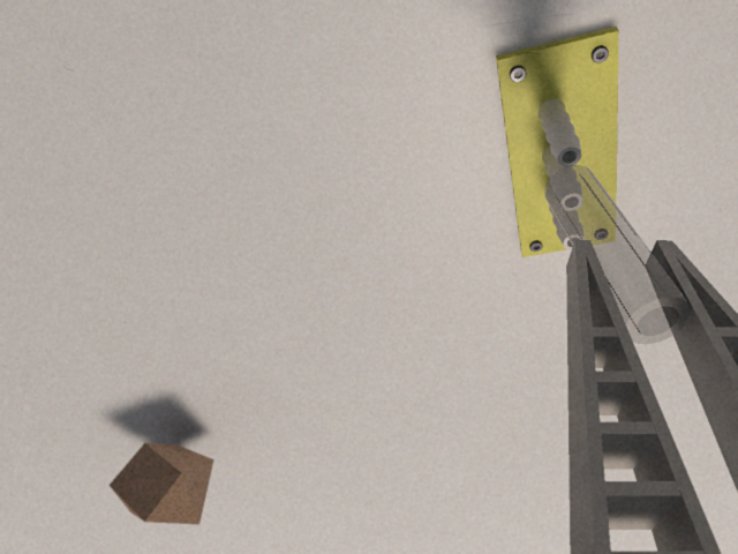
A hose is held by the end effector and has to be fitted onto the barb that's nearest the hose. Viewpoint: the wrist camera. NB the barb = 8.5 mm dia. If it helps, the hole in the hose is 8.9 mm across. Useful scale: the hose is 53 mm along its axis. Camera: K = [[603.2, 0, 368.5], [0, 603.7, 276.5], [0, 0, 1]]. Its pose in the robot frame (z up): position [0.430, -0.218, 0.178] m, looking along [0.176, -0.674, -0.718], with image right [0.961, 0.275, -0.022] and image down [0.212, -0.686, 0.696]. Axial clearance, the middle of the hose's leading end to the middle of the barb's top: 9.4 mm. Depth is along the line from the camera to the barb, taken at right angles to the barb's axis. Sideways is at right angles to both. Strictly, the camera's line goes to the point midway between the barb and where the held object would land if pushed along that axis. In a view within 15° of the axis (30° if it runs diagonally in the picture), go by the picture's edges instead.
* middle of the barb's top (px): (569, 157)
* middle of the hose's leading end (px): (569, 186)
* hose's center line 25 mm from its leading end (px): (605, 241)
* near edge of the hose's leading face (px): (561, 168)
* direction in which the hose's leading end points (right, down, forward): [-0.11, -0.65, 0.75]
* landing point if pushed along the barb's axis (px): (562, 167)

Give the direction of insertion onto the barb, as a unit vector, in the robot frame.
[0.00, 0.00, -1.00]

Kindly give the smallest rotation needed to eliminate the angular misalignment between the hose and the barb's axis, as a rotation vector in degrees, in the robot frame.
[5, -6, 0]

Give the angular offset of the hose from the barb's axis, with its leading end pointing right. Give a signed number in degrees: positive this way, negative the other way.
-8

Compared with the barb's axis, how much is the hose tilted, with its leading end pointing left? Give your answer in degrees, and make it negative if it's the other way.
8

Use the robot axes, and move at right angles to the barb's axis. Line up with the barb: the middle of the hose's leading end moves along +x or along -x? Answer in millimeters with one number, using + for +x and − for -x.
0

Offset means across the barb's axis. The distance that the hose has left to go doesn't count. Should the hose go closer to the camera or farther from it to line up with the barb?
Closer

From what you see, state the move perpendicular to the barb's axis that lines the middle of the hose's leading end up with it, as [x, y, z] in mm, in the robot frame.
[0.3, 3.8, 0.0]

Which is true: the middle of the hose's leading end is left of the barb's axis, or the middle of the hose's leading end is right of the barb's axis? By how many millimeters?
3 mm left

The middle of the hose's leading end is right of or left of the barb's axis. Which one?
left
